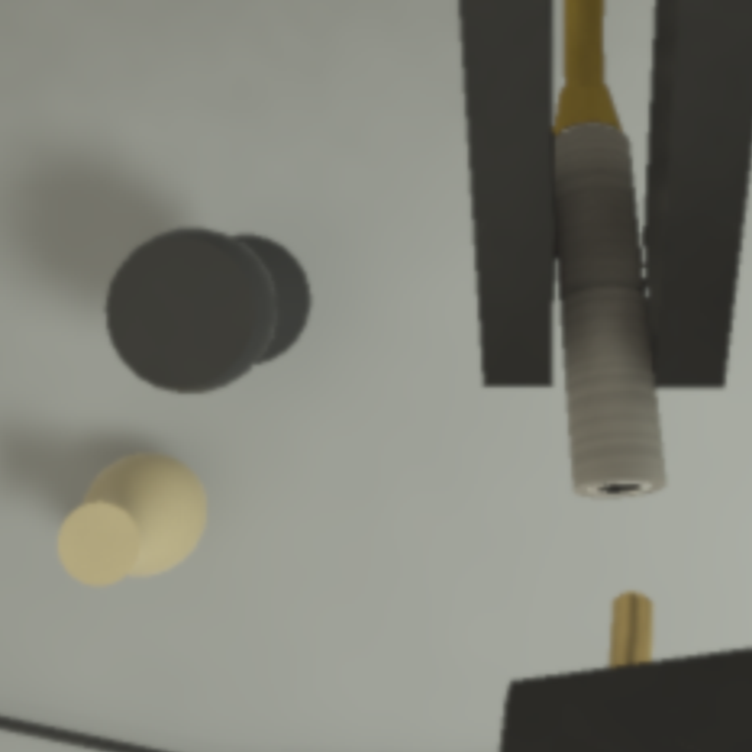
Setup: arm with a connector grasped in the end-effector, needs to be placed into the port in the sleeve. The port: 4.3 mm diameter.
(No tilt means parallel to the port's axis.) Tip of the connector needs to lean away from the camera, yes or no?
No

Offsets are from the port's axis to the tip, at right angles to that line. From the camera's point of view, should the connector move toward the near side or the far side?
Toward the near side.

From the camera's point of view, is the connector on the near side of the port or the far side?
The far side.

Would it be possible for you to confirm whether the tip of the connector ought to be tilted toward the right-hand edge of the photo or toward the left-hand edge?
It ought to be tilted toward the left-hand edge.

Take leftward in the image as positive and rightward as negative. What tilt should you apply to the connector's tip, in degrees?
7.6°

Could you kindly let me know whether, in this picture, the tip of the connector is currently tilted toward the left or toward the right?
The tip is tilted toward the right.
